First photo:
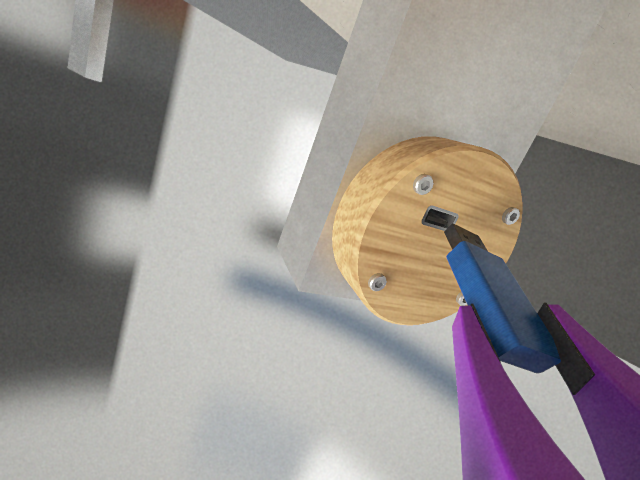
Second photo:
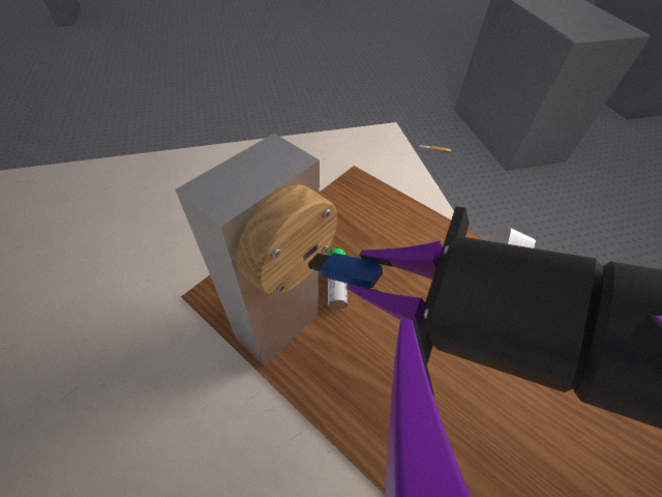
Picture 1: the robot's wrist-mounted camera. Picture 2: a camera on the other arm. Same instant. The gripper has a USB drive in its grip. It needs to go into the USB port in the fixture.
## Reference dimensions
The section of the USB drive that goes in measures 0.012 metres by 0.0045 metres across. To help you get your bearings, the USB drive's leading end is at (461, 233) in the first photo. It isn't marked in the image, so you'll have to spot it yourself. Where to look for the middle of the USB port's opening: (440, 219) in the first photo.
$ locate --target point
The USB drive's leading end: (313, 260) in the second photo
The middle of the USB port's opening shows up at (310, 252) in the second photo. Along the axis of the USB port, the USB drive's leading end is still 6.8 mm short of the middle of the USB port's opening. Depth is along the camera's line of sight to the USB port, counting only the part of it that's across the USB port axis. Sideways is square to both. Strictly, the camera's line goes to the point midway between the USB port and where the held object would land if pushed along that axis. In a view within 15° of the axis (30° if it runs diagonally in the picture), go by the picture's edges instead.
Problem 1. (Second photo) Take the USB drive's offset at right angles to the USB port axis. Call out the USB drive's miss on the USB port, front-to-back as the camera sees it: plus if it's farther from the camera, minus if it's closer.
-4 mm
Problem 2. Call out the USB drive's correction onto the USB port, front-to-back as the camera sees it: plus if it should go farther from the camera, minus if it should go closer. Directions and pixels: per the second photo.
+4 mm
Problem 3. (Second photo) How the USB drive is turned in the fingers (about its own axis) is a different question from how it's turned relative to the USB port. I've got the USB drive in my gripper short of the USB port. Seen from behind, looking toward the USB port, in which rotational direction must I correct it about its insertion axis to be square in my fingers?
Counter-clockwise
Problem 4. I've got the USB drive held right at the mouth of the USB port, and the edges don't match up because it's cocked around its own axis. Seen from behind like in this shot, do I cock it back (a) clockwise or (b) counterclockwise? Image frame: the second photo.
b
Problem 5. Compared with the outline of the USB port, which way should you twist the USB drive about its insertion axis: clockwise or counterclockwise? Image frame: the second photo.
Twist it counterclockwise.
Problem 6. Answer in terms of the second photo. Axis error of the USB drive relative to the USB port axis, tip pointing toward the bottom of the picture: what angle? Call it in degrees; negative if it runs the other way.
19
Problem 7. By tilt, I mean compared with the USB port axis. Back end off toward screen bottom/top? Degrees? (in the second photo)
Toward screen top, 19°
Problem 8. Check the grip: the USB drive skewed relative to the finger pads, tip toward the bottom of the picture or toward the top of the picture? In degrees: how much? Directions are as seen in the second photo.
0°
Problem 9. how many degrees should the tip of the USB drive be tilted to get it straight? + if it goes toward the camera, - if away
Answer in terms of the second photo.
+12°
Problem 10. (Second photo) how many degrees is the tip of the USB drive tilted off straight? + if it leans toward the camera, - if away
-12°
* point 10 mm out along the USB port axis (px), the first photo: (459, 230)
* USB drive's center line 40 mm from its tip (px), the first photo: (515, 333)
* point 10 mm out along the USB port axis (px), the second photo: (321, 260)
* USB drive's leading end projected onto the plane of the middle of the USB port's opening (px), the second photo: (305, 255)
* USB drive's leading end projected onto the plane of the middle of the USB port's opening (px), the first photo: (448, 226)
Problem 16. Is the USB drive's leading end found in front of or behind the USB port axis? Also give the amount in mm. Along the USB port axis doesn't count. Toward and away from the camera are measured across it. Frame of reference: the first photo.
behind, 5 mm
